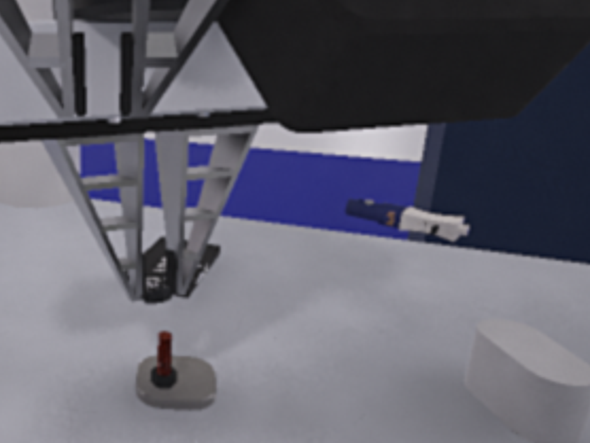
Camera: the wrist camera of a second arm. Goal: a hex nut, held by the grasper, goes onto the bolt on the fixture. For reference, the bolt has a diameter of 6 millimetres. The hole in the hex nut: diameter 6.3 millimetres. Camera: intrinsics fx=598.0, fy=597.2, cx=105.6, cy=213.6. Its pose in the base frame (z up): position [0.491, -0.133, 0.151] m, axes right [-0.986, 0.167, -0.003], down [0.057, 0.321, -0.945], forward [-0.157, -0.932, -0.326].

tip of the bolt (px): [165, 334]
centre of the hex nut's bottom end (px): [158, 301]
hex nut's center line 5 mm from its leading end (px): [155, 288]
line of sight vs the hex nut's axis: 80 degrees
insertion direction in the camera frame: [0.00, 0.95, 0.33]
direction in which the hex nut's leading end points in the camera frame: [0.19, 0.98, 0.02]

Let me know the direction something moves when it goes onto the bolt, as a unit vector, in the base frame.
[0.00, 0.00, -1.00]

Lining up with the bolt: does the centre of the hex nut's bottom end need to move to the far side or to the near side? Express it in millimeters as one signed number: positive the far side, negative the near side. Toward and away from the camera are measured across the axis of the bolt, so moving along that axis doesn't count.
1.8

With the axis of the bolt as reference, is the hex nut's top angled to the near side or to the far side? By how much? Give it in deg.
17 degrees to the far side

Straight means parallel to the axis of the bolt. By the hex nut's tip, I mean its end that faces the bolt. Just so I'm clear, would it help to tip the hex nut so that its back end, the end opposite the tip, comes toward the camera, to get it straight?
Yes

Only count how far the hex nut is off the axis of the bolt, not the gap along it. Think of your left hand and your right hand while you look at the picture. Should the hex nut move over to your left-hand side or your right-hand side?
It should move over to the right-hand side.

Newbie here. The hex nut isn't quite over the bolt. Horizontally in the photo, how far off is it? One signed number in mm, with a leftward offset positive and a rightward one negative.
+3.1 mm

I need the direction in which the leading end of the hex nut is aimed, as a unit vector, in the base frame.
[-0.13, 0.33, -0.93]

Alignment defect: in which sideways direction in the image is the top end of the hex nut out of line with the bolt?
Left

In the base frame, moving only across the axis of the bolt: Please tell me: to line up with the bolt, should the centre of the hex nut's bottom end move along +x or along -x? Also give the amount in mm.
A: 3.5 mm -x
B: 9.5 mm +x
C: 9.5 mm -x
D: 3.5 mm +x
A
